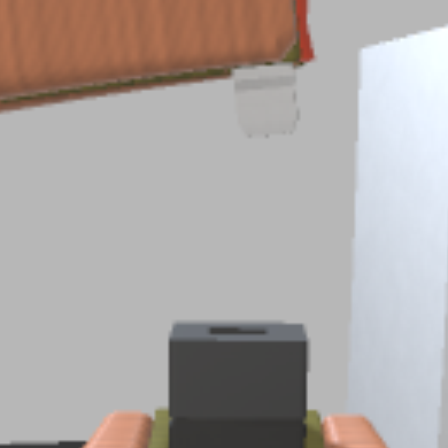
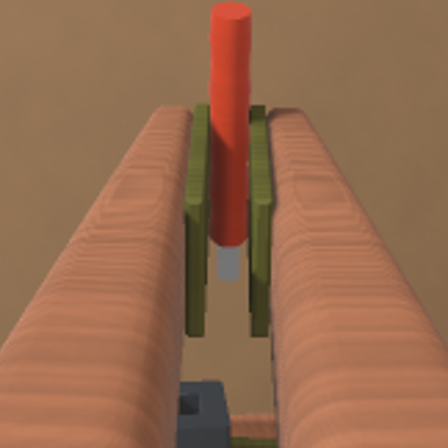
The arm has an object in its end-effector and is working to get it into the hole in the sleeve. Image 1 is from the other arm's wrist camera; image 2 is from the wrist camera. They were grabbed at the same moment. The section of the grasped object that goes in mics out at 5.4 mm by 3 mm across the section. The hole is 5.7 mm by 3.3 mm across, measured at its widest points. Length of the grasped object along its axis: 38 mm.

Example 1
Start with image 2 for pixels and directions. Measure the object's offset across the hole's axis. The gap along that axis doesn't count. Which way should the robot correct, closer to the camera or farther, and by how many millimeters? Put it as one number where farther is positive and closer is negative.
-3 mm
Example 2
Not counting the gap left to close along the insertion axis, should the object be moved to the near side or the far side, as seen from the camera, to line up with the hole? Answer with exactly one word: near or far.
near
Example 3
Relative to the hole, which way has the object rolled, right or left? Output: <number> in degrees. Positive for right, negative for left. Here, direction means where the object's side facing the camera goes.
-4
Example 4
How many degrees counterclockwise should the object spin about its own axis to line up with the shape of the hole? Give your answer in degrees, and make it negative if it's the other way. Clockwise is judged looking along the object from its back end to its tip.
+4
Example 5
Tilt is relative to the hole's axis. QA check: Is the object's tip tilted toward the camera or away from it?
The tip is tilted 6° away from the camera.
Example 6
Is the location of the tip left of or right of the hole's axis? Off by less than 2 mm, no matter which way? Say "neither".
Right
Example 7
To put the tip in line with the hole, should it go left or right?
Left
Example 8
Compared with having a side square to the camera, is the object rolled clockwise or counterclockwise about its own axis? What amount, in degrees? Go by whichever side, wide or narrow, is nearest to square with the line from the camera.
Can't tell exactly from this view: somewhere between 5° clockwise and 29° counterclockwise. I'd look again from closer, or from another side.
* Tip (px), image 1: [269, 134]
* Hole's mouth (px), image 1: [238, 331]
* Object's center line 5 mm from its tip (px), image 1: [264, 81]
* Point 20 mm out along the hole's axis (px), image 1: [241, 129]
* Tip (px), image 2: [227, 273]
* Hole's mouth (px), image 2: [189, 403]
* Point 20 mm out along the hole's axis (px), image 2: [189, 278]
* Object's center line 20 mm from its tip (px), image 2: [229, 140]
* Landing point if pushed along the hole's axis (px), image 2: [225, 393]
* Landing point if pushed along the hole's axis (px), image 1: [266, 341]
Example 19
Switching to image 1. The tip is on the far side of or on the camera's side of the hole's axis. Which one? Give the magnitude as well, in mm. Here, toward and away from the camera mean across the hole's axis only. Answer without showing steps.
6 mm to the camera's side
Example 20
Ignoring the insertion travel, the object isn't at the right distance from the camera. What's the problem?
It's too close to the camera.
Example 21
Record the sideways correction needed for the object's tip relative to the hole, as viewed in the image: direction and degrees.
Left, 6°
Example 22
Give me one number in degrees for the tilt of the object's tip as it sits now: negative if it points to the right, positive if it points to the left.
-6°
